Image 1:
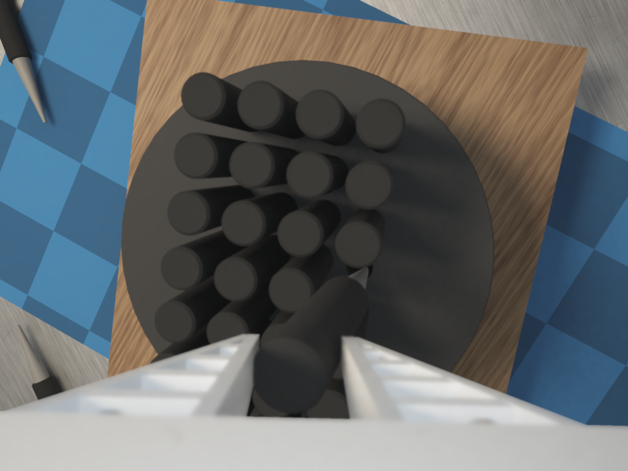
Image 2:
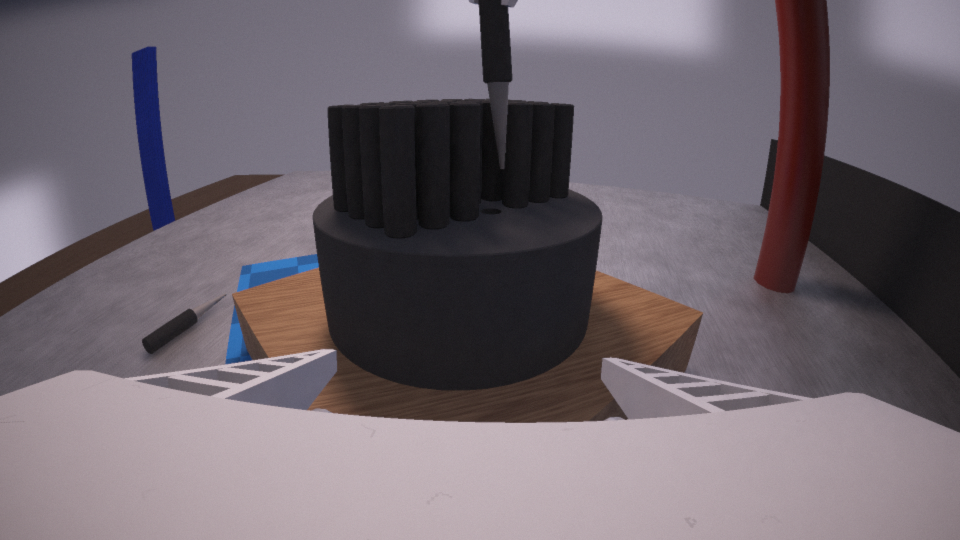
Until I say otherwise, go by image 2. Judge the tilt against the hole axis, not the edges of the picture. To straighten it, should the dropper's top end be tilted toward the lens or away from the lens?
Toward the lens, 3 degrees.
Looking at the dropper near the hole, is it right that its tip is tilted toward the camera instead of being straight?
Yes
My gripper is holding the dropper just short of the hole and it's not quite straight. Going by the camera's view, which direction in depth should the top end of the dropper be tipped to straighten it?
Toward the camera
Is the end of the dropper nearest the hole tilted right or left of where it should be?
right
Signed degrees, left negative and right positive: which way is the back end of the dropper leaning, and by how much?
-4°
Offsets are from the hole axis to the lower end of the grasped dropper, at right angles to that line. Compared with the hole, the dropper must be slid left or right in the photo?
Left
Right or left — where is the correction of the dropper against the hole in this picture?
Left
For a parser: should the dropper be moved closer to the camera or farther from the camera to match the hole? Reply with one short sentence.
It should be moved closer to the camera.
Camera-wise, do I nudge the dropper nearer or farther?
nearer
